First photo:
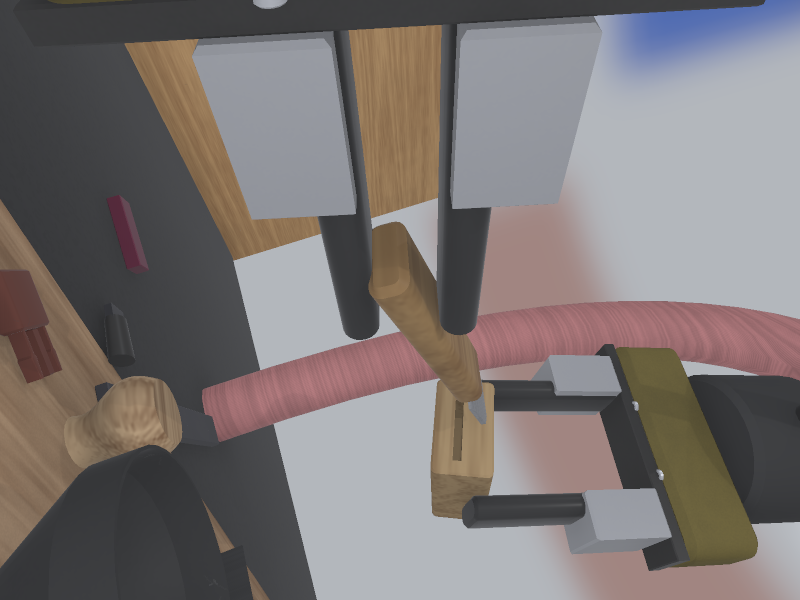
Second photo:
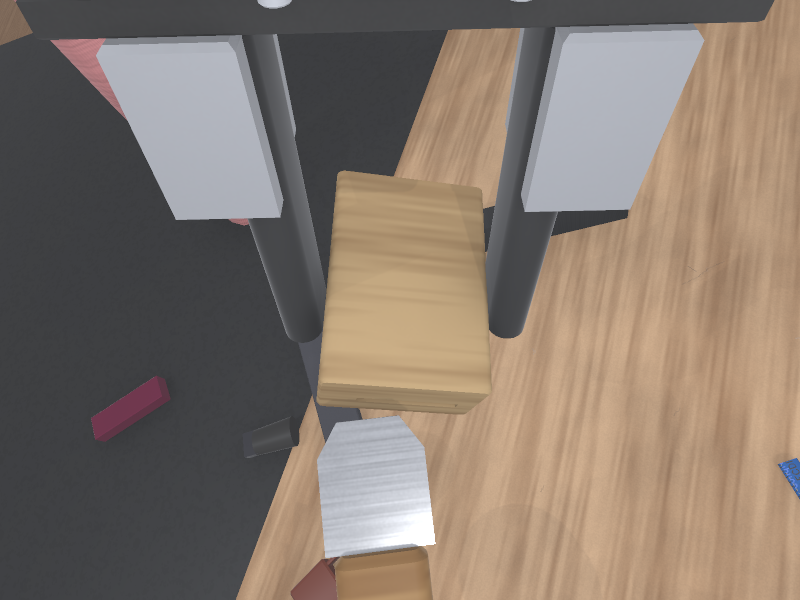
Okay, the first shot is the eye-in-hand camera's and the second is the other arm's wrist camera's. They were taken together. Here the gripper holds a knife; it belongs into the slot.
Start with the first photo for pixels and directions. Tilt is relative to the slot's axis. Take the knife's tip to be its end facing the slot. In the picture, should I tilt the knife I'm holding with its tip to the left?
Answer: Yes

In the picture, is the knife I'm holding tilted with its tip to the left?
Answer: No

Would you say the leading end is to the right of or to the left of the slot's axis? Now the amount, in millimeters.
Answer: right, 9.0 mm

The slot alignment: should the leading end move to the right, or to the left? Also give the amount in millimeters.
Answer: left, 9.0 mm

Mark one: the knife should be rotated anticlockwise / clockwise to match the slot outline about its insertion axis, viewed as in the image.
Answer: clockwise

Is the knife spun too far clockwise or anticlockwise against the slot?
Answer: anticlockwise

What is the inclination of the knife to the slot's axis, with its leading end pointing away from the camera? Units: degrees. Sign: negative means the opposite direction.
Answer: 11.7

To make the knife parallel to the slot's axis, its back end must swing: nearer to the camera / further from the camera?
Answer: further

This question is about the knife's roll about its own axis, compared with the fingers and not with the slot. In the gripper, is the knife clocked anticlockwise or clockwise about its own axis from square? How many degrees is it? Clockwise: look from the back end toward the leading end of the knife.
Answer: anticlockwise, 1.3°

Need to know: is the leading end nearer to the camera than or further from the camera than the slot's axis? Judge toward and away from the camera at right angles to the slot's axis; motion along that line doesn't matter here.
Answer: further
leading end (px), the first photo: (483, 399)
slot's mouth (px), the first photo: (458, 429)
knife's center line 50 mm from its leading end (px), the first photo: (454, 356)
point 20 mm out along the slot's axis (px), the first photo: (459, 408)
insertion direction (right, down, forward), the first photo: [0.06, 0.61, 0.79]
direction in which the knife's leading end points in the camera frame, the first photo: [0.33, 0.45, 0.83]
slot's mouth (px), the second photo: (406, 402)
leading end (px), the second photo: (367, 419)
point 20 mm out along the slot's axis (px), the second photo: (405, 481)
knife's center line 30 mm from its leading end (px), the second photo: (380, 549)
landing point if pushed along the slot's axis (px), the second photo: (369, 390)
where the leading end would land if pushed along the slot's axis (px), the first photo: (482, 406)
